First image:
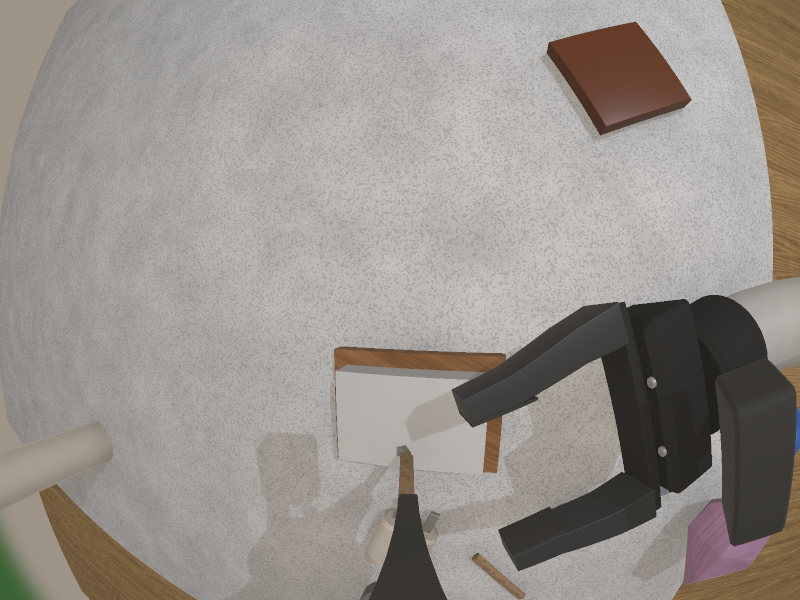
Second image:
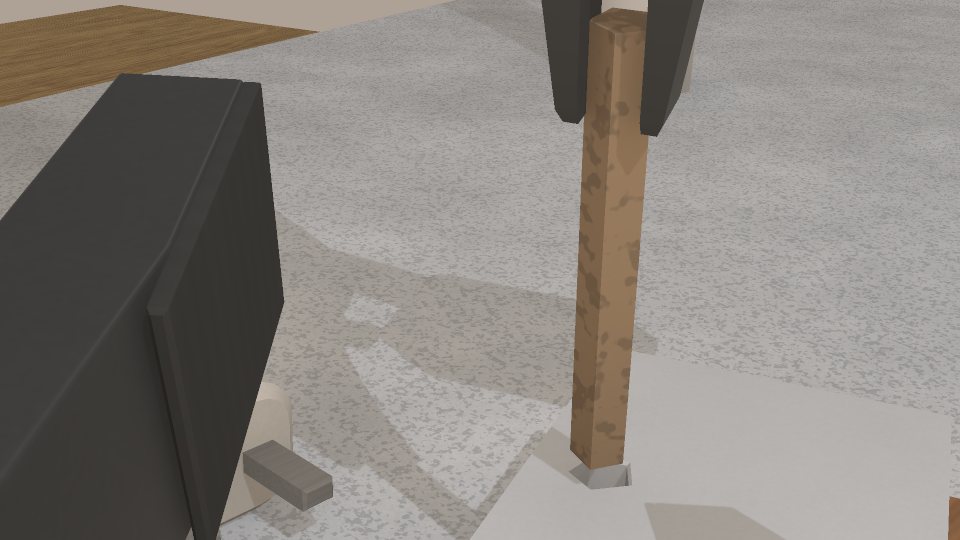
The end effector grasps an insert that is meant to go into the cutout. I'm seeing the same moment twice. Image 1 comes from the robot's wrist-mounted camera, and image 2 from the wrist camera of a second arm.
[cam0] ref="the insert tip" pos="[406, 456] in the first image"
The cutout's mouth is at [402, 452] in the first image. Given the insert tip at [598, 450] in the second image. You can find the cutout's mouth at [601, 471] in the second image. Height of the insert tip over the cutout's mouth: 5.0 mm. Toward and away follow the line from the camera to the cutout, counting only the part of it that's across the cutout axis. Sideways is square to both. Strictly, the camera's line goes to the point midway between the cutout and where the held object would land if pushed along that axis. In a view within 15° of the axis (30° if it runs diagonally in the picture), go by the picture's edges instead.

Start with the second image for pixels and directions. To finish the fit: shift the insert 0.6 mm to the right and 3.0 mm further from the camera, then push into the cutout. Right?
No. Swing the insert's tail end 13° further from the camera, pivoting on its tip. Then make that move, and push it straight in.
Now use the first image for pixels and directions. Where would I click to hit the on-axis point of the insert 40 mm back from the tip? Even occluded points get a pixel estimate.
[405, 491]
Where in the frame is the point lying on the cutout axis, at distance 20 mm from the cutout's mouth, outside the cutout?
[394, 467]
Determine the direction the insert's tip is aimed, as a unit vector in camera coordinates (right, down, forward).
[0.00, 0.00, 1.00]
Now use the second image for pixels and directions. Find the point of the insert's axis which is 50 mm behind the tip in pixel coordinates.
[619, 122]
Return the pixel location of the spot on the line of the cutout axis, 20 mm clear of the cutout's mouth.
[613, 343]
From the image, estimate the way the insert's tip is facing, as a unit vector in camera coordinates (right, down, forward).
[0.01, 0.83, 0.56]
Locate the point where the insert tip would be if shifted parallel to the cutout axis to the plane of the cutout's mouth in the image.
[596, 482]
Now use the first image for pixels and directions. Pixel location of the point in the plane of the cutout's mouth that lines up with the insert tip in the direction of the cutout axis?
[408, 452]
